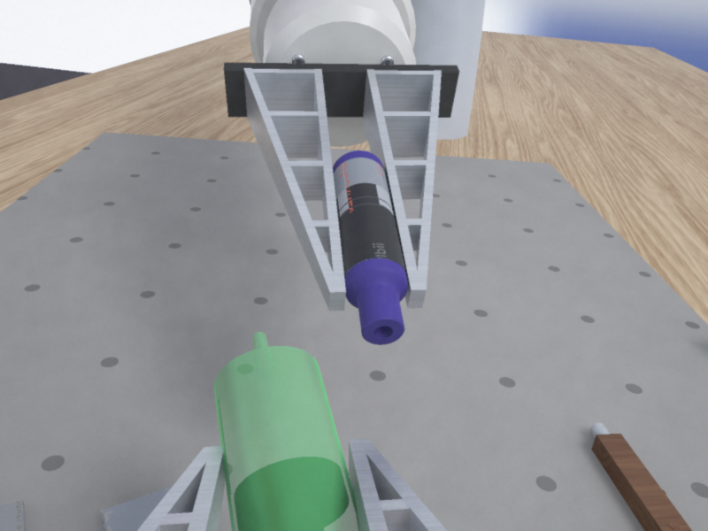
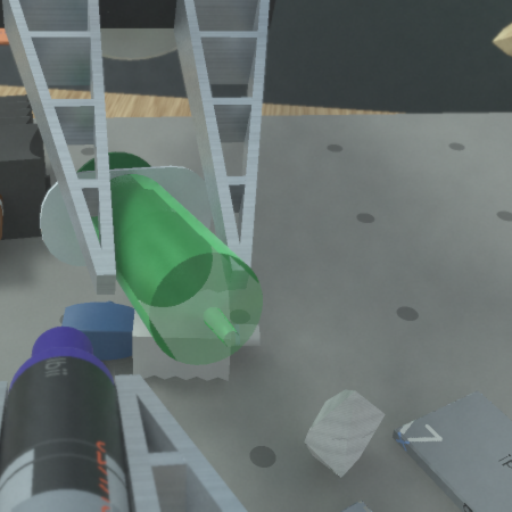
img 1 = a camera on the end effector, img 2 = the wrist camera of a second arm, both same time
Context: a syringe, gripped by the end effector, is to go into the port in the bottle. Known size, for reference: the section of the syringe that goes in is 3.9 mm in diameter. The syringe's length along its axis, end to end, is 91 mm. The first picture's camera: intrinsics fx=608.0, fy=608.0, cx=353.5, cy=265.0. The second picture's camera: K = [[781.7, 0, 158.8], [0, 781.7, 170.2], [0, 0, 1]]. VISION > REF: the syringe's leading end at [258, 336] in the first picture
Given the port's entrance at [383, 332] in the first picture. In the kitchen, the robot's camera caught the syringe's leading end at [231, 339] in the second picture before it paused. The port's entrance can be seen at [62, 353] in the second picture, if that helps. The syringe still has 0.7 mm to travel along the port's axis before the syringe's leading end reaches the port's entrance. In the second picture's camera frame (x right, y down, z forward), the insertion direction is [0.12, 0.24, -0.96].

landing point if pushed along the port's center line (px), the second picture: [232, 340]
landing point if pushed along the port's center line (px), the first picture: [258, 334]

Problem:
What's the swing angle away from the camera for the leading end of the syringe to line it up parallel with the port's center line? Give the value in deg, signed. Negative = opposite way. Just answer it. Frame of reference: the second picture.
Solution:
-3
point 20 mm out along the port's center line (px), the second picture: [62, 307]

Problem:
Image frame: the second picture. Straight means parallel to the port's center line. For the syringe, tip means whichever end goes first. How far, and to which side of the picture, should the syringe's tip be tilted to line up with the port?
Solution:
9° to the left
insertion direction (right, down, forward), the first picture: [-0.09, -0.70, 0.71]
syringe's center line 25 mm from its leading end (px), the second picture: [187, 286]
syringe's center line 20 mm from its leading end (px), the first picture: [272, 406]
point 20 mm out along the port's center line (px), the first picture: [394, 402]

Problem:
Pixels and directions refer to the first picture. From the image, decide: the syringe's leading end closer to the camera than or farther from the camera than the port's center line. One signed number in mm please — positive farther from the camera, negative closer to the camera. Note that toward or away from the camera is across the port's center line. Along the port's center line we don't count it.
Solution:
-3.0

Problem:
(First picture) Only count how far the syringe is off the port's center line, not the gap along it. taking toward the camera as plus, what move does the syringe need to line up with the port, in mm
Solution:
-3.0 mm

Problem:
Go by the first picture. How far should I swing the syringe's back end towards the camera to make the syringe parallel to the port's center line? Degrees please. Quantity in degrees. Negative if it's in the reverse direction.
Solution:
0

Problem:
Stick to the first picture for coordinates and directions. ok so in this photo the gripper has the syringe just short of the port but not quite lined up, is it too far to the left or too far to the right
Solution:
too far to the left

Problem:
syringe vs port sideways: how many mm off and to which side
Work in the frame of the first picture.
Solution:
30.3 mm, left
